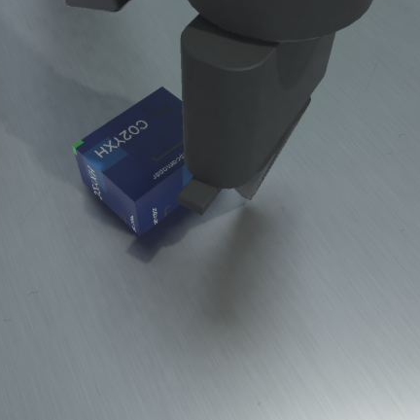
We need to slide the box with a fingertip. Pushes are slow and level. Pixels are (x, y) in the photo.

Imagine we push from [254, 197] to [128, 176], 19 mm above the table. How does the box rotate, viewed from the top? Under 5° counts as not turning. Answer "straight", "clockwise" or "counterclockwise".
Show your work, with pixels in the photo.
In the photo, it goes mostly left.
The center of mass is at [151, 158].
The push's line passes below the center of mass.
Pushing left, below the center of mass, turns it clockwise.
Answer: clockwise
